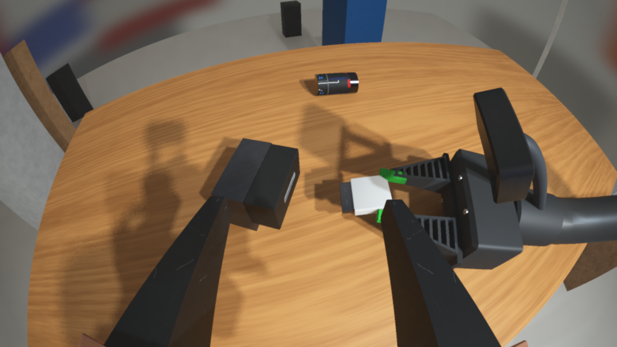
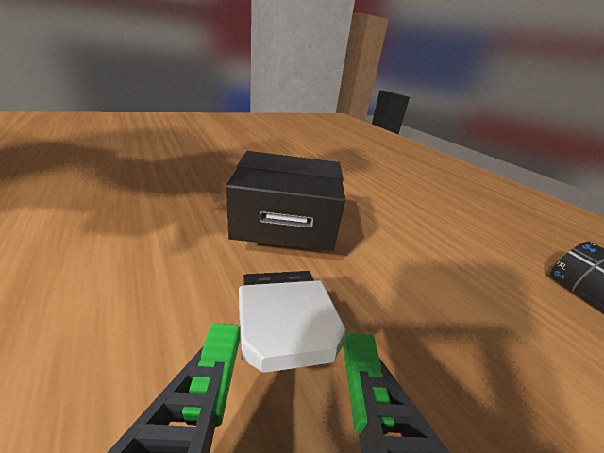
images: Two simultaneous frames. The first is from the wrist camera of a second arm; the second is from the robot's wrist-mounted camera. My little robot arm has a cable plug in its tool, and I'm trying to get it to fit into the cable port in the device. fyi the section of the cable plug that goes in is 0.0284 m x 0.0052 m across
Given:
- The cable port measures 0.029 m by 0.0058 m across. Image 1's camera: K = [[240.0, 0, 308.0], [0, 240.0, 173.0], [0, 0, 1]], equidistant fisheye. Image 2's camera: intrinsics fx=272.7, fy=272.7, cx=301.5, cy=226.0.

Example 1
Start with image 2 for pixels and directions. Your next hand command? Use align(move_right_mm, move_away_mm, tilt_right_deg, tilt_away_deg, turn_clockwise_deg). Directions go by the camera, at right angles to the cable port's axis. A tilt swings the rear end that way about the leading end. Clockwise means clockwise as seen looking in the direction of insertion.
align(-0.4, -0.9, -14, 11, 0)
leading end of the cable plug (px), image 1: (340, 197)
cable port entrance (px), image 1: (289, 186)
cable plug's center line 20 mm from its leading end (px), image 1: (364, 195)
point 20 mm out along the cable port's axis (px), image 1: (312, 191)
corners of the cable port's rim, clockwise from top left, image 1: (294, 171), (294, 175), (285, 202), (284, 199)
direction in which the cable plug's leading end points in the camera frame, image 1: [-0.98, 0.12, 0.14]
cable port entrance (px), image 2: (286, 219)
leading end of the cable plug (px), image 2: (277, 277)
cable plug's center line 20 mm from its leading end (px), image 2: (286, 309)
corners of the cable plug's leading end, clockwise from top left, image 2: (243, 273), (310, 270), (308, 280), (243, 284)
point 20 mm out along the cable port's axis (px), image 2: (282, 240)
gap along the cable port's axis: 44.7 mm
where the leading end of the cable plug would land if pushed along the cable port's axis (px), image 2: (286, 221)
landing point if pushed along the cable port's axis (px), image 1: (290, 187)
